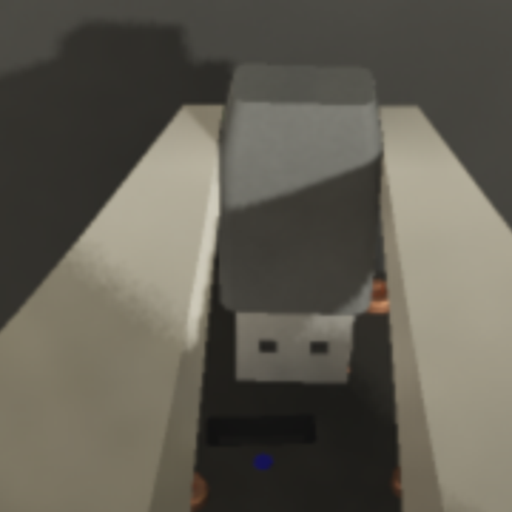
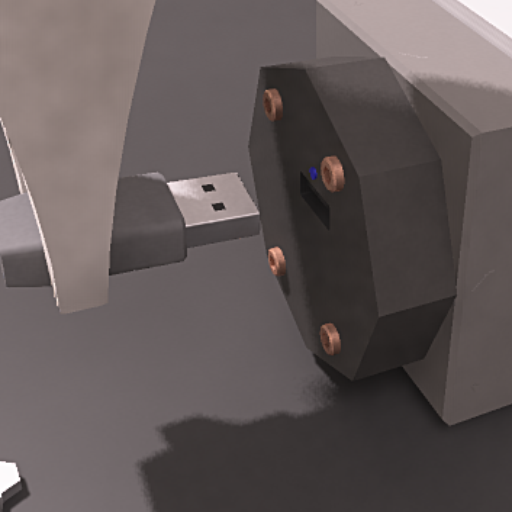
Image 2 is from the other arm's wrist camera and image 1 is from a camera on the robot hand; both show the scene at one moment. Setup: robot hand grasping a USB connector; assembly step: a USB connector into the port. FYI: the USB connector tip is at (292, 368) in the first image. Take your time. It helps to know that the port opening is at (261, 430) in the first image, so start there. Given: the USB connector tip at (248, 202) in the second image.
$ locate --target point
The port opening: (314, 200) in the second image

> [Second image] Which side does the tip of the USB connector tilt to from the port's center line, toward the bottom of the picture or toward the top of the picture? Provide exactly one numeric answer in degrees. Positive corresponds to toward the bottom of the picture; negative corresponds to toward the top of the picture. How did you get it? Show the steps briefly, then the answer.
Tip at (248, 202)
30 mm back along its center line: (51, 236)
If it were straight, that would be at (53, 243)
The difference has a component of 7.5 px toward the top of the picture
At about 6.8 px/mm, that's 7.5 / 6.8 = 1.1 mm
Its rear end leans asin(1.1 / 30) = 2° that way, so its tip points toward the bottom of the picture
So: 2

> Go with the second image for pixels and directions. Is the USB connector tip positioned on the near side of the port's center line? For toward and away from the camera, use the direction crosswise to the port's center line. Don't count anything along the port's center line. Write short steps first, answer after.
The second image: tip at (248, 202), port at (314, 200)
The first image: tip at (292, 368), port at (261, 430)
Let g be the gap along the axis, d the offset away from the second image's camera, and s the offset downward in the second image
s ≈ -1.9 mm
In the second image it looks 10.5 mm out along the axis: 0.94 g + 0.33 d = 10.5
In the first image it looks 3.5 mm across the axis (right is positive): 0.81 d - 0.58 s = 3.5
Solving: g = 10.1 mm, d = 3.0 mm
So: no

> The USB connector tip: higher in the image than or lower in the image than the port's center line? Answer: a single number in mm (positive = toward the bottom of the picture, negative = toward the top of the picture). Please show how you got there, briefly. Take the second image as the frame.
Tip at (248, 202), port at (314, 200)
Gap along the axis ≈ 10.1 mm
Pushed straight in, it lands at (306, 190)
Its miss has a component of 11.3 px toward the top of the picture
Scale that way ≈ 6.06 px/mm
Offset = 11.3 / 6.06 = 1.9 mm
So: -1.9
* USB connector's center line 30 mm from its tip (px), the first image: (301, 150)
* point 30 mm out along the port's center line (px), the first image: (257, 230)
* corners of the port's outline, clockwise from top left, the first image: (206, 417), (313, 413), (317, 442), (206, 446)
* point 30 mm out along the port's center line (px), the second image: (128, 240)
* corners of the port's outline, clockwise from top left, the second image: (300, 170), (329, 206), (329, 231), (300, 194)
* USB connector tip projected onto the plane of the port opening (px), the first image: (291, 428)

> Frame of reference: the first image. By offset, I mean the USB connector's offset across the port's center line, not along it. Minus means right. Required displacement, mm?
3.5 mm

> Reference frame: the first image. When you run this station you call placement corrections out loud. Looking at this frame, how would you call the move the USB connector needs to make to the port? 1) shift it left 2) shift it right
1
